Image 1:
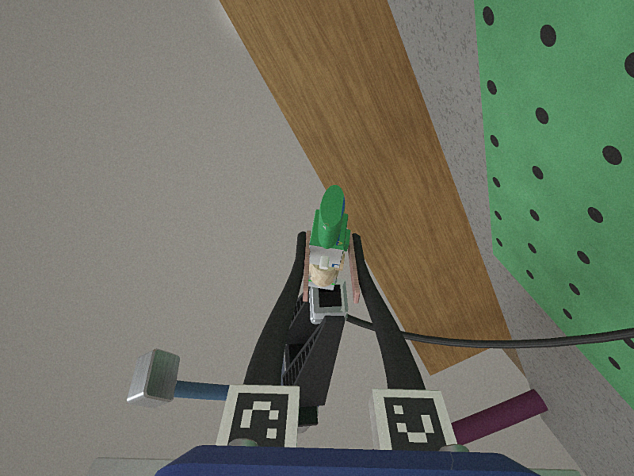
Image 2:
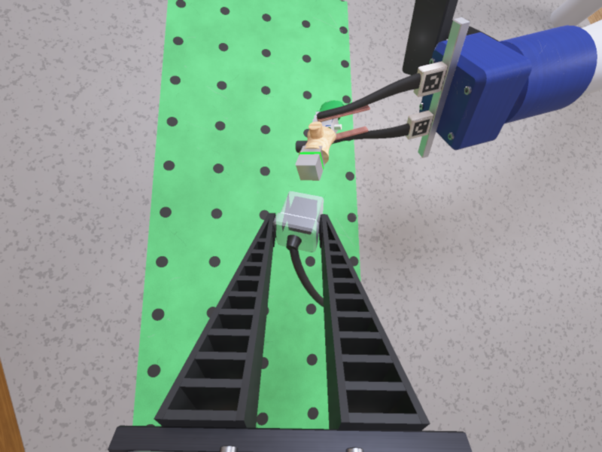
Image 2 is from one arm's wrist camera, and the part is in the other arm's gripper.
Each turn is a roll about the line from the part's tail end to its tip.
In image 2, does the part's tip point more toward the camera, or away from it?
Toward
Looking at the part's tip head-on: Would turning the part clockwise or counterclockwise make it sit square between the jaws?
Clockwise
